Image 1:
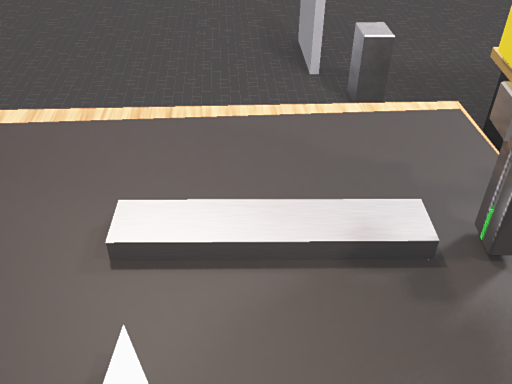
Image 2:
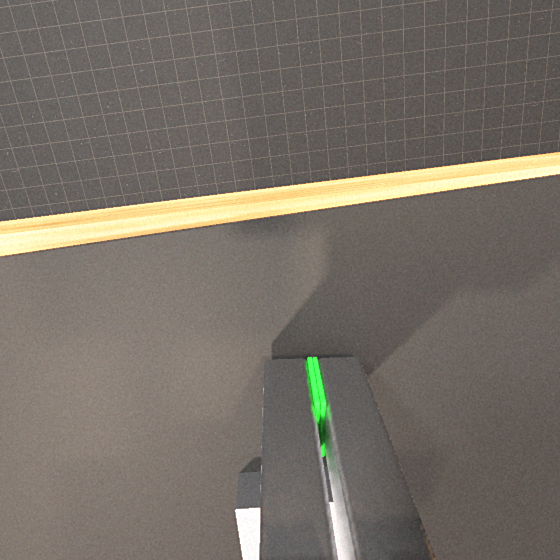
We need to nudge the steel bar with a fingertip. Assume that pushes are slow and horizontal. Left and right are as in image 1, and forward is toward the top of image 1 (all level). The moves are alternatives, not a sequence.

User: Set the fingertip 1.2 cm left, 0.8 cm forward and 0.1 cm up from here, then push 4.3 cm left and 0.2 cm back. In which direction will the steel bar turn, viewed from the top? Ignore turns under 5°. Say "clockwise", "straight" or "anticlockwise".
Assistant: straight

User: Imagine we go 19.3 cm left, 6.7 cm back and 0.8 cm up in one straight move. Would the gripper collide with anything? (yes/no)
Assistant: yes
